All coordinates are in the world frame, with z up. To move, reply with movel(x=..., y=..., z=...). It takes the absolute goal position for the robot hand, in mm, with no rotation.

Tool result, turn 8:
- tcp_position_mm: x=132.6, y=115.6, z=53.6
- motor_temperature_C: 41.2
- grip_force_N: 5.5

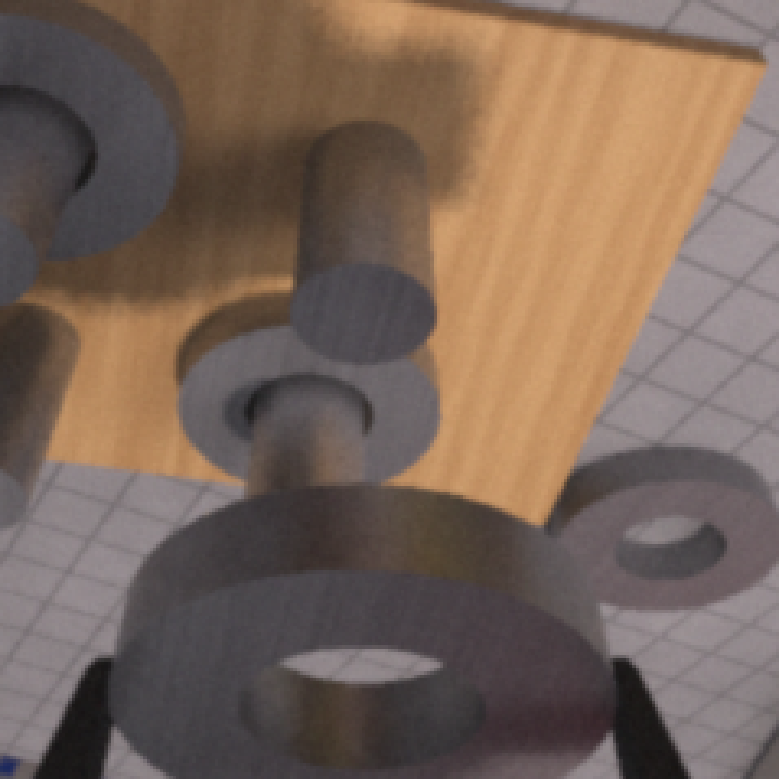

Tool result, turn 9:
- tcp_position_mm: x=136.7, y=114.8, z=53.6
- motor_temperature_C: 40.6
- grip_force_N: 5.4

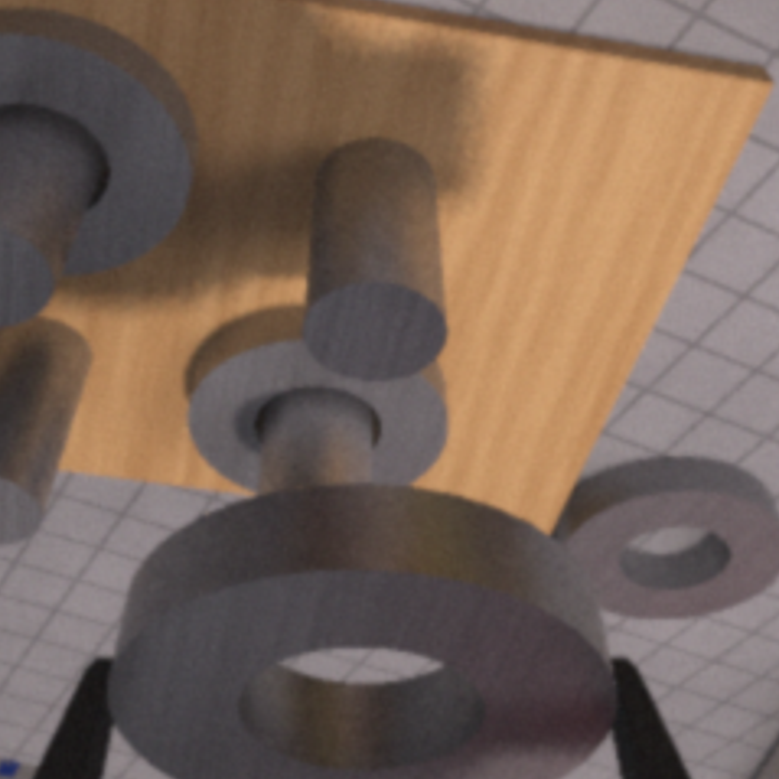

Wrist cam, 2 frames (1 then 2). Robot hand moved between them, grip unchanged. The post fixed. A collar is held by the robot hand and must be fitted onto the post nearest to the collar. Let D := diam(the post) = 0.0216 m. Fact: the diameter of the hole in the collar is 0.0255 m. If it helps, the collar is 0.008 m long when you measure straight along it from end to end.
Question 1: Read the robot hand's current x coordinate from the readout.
136.7 mm

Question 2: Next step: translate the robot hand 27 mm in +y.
movel(x=136.7, y=141.8, z=53.6)

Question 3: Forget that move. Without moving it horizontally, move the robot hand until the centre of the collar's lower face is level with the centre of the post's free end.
movel(x=136.7, y=114.8, z=16.5)
